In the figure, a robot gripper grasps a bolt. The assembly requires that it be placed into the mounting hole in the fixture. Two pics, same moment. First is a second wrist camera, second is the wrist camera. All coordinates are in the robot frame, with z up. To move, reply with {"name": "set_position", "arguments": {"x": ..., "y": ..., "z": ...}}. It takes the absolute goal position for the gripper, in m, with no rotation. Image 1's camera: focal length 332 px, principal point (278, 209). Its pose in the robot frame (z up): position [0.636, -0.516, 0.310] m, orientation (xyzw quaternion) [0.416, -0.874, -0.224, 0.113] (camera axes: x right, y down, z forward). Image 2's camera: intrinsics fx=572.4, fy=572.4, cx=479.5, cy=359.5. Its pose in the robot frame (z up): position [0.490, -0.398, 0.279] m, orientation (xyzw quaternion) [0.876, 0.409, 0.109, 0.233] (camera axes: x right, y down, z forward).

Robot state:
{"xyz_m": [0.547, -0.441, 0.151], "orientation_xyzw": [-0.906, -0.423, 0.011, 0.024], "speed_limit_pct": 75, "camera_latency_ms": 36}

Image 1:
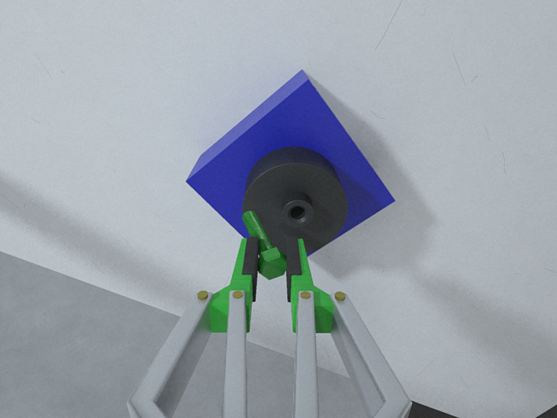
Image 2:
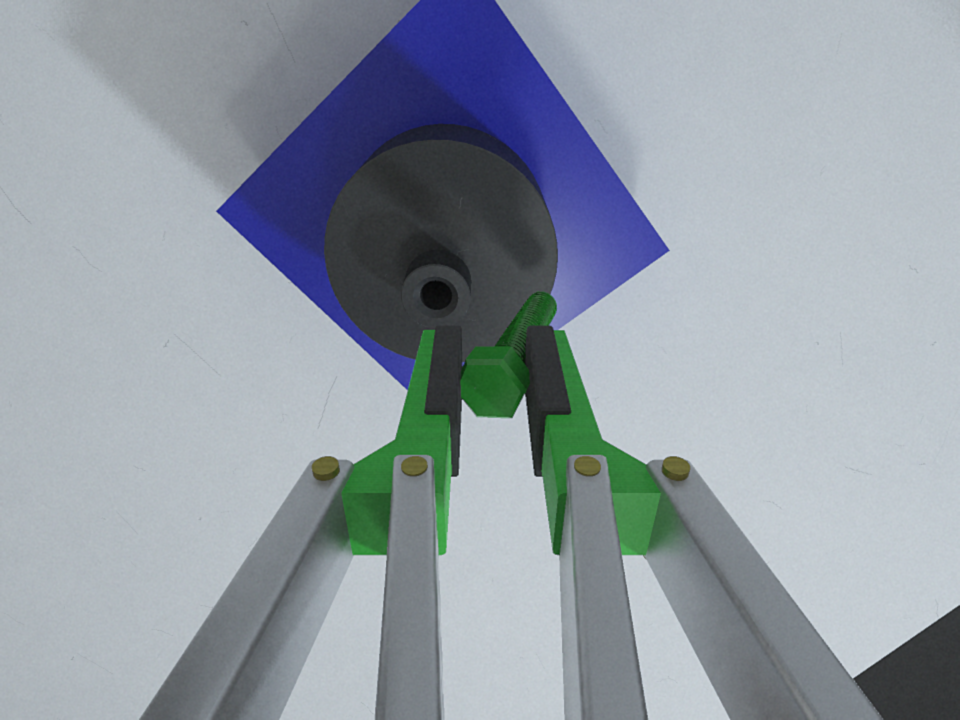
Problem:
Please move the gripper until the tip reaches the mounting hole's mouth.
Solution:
{"name": "set_position", "arguments": {"x": 0.525, "y": -0.466, "z": 0.146}}
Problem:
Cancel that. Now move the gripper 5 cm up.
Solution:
{"name": "set_position", "arguments": {"x": 0.547, "y": -0.441, "z": 0.201}}
